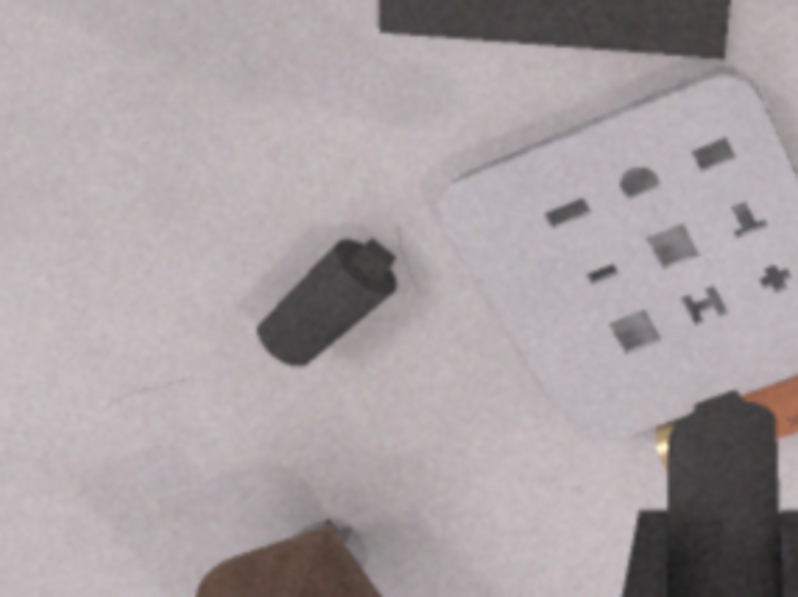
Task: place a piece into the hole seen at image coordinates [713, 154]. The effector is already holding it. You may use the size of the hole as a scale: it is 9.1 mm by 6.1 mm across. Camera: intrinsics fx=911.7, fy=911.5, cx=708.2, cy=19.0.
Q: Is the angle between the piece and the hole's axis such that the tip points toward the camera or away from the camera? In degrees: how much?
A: Toward, 4 deg

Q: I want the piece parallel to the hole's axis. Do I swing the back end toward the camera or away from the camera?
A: Toward

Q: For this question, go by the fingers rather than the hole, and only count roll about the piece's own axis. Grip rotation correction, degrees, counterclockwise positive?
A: -26°

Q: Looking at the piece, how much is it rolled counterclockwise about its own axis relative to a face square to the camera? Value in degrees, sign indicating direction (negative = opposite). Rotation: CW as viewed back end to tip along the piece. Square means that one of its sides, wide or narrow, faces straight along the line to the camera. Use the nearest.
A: 25

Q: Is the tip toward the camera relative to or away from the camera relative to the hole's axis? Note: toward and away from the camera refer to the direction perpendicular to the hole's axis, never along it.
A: Away

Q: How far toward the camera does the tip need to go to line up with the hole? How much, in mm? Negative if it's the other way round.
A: 12.6

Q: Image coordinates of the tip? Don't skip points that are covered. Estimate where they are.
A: [721, 405]

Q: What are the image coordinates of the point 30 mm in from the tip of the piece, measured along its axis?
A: [724, 575]

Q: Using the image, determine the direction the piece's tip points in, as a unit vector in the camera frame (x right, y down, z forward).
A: [0.00, -0.40, 0.92]

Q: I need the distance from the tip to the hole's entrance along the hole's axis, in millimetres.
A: 66.6 mm

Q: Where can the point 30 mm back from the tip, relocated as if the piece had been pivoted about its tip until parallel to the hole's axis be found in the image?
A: [724, 563]

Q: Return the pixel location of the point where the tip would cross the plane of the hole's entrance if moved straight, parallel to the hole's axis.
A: [717, 202]
